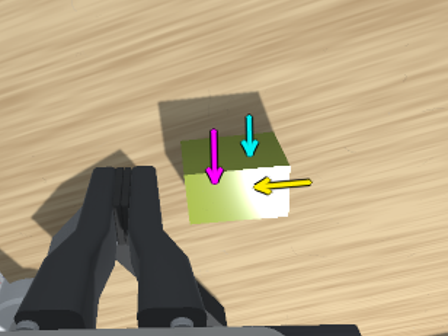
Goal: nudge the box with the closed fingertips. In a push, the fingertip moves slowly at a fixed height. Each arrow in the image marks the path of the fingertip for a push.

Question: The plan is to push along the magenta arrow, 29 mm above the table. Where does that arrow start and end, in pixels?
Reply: From (213, 131) to (214, 181)

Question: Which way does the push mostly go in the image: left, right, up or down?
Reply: down

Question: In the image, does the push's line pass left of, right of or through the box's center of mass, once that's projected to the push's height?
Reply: Left of it

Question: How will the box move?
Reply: It slides, and turns counterclockwise by about 15° (seen from above).
